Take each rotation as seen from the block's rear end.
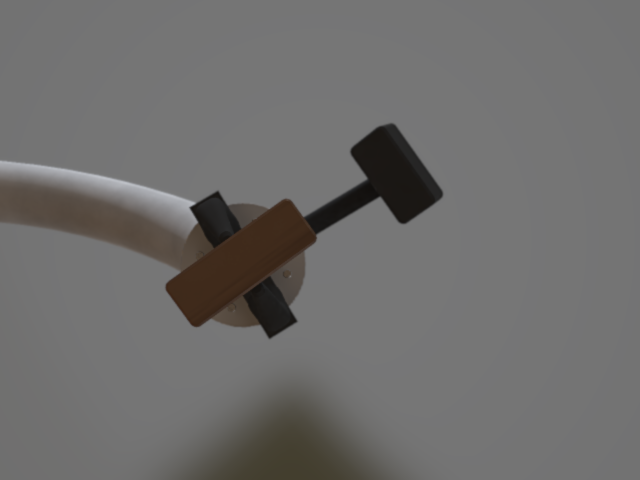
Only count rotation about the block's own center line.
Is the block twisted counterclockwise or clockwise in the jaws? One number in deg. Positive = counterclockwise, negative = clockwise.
-4.7
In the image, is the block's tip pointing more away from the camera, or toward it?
toward
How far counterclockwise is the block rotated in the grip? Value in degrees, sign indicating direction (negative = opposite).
-4.7
